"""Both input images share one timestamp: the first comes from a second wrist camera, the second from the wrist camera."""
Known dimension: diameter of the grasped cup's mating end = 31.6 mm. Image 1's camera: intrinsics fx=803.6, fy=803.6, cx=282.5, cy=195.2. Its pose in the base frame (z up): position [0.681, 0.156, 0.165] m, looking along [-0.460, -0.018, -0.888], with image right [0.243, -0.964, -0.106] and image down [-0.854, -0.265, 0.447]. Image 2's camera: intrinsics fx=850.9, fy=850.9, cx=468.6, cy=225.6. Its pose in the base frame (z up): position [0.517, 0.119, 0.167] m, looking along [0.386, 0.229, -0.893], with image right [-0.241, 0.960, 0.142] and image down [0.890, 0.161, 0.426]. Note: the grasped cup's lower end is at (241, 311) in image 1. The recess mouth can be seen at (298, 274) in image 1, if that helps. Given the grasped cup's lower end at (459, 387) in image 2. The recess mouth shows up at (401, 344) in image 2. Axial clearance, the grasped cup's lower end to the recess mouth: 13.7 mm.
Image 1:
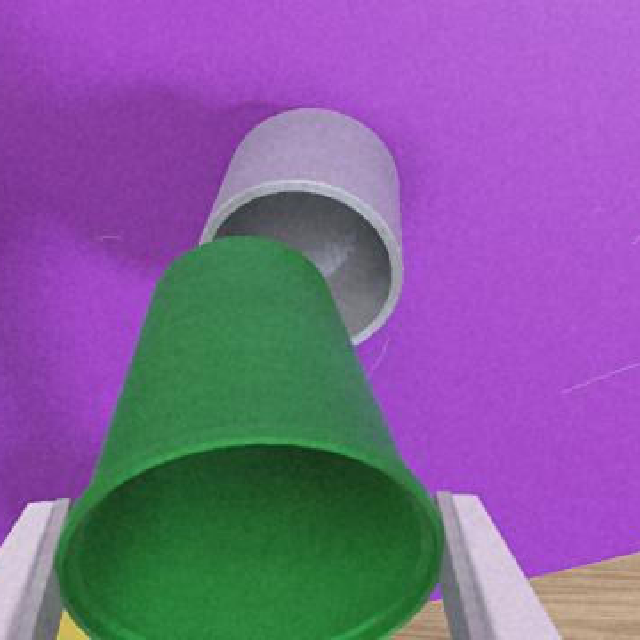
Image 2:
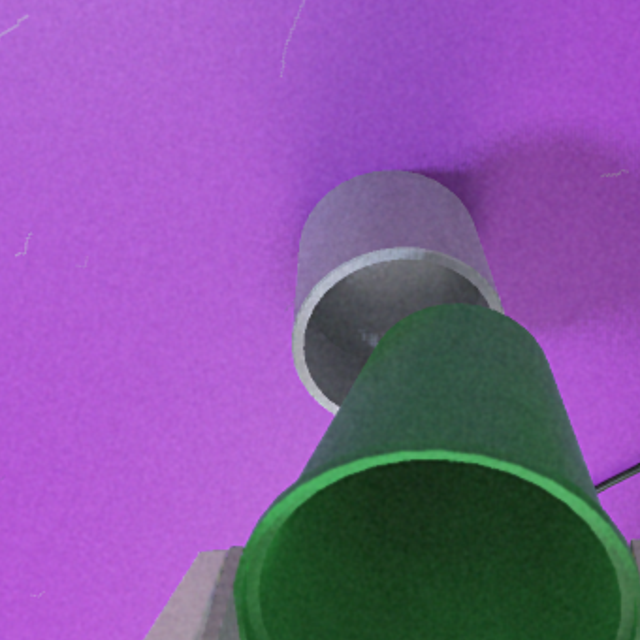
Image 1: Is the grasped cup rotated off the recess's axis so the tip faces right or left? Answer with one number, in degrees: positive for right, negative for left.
-11
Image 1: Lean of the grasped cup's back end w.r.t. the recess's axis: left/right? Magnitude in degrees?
right, 11°
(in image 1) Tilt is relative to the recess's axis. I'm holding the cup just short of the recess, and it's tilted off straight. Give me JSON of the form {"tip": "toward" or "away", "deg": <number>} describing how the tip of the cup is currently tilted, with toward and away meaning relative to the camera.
{"tip": "toward", "deg": 2}
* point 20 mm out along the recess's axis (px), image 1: (287, 338)
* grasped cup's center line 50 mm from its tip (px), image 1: (253, 573)
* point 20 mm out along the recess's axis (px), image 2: (410, 413)
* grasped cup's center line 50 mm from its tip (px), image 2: (437, 622)
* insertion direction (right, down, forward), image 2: [-0.14, -0.43, 0.89]
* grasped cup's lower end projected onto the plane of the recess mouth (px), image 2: (449, 342)
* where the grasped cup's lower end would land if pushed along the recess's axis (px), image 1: (252, 269)
